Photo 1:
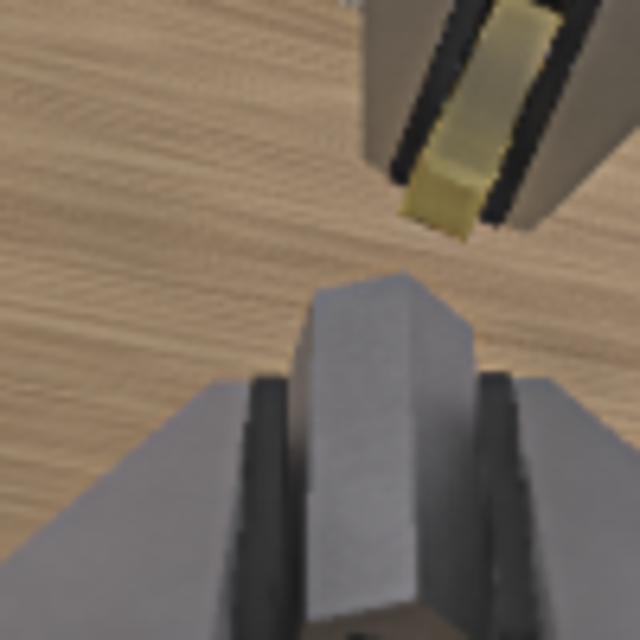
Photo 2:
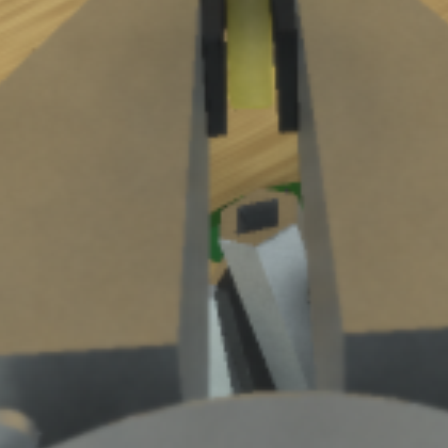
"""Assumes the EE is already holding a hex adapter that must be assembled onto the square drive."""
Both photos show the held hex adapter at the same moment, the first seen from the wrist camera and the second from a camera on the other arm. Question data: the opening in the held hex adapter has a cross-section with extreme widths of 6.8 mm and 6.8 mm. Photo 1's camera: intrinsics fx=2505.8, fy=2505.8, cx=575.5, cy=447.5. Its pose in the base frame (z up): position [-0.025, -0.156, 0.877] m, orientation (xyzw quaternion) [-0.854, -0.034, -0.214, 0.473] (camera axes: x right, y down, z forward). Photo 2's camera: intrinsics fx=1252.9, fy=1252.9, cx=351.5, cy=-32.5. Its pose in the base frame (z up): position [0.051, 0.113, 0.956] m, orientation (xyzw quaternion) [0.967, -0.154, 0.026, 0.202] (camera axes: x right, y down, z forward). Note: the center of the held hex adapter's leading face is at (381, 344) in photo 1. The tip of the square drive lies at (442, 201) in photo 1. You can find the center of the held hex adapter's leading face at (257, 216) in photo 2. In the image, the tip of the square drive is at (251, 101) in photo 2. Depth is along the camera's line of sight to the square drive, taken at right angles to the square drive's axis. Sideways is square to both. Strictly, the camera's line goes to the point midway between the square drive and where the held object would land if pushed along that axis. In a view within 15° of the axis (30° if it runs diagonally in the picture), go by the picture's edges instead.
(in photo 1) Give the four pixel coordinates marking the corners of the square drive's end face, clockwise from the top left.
(424, 162), (483, 187), (460, 241), (402, 216)
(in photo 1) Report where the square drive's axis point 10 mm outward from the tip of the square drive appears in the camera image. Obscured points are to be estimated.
(420, 249)
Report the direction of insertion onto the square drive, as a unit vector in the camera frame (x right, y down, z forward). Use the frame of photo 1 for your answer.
[0.12, -0.46, 0.88]
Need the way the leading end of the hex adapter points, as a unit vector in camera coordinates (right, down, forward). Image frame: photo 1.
[-0.07, -0.61, 0.79]
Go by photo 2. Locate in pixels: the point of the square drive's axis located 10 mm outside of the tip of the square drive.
(254, 159)
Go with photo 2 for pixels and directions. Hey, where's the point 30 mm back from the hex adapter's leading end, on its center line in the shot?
(306, 349)
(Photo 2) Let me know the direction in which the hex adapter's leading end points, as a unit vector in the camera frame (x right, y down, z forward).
[-0.24, -0.84, -0.49]
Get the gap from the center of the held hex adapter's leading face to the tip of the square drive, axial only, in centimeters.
2.2 cm
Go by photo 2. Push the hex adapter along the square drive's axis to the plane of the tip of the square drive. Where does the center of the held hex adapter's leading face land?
(252, 91)
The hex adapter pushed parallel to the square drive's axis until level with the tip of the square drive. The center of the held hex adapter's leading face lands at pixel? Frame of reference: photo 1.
(432, 231)
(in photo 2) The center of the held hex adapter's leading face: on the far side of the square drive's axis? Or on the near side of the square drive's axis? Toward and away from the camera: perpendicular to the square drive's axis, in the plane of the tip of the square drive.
Far side
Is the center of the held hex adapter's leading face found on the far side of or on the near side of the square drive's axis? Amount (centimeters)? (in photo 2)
Far side, 0.3 cm
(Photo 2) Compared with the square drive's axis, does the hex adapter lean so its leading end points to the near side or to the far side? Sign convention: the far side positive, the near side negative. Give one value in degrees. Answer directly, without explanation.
-5
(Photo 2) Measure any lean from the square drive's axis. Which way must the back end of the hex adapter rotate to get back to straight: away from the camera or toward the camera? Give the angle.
Toward the camera, 5°
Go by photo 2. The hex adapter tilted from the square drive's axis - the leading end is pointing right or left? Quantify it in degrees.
Left, 14°
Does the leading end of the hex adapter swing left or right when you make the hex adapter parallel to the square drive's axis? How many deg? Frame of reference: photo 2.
Right, 14°
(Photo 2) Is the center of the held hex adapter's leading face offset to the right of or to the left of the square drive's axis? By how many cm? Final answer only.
0.0 cm
